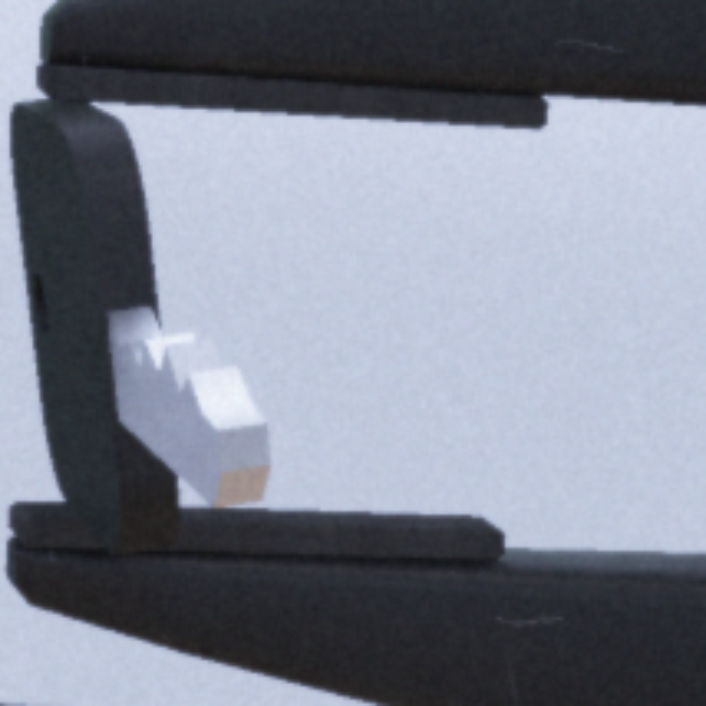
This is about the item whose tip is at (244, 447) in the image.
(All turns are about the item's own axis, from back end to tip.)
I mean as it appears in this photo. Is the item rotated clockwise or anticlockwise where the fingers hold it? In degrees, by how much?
anticlockwise, 11°
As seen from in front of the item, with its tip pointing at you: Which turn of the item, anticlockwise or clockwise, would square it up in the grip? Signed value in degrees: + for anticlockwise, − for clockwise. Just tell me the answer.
-11
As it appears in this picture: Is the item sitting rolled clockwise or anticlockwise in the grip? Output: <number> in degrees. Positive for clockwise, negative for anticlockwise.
-11
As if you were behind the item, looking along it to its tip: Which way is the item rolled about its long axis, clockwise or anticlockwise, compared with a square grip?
clockwise
